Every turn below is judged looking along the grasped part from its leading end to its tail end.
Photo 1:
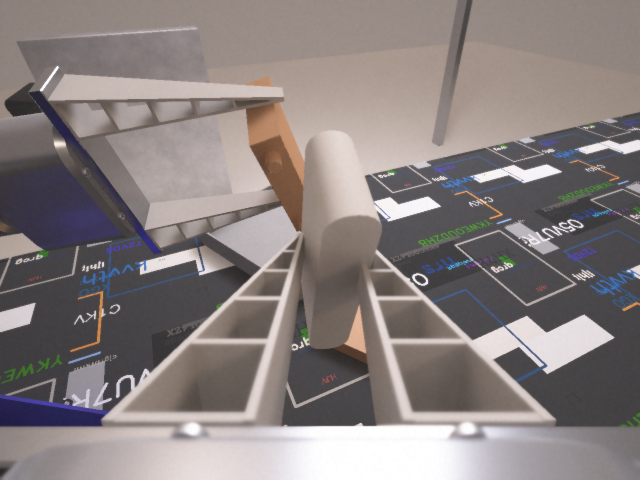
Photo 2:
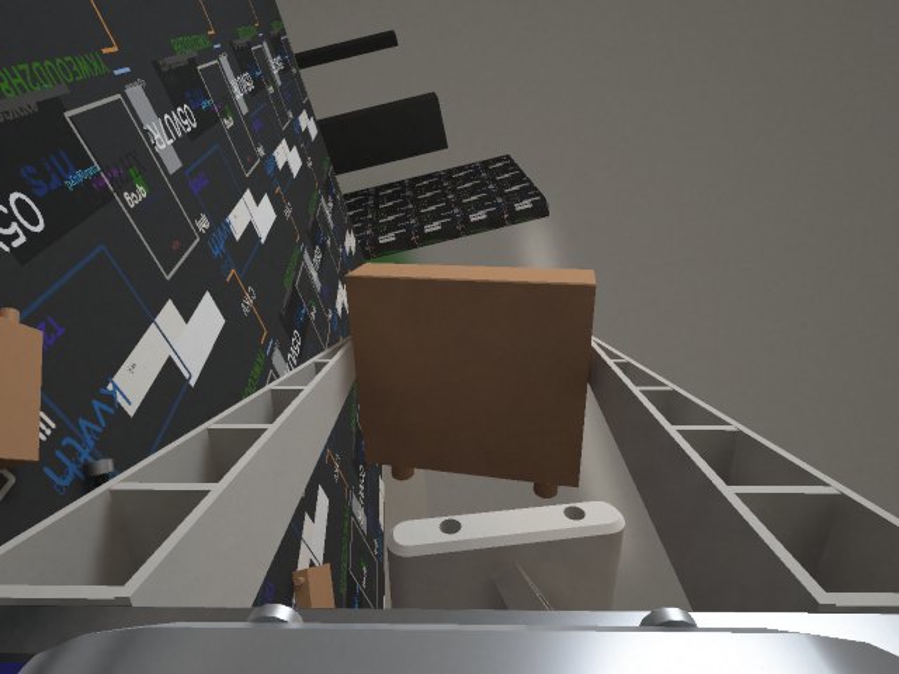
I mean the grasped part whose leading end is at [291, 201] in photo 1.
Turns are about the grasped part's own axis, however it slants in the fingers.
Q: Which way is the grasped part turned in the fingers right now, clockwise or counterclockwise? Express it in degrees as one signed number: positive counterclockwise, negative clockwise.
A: +11
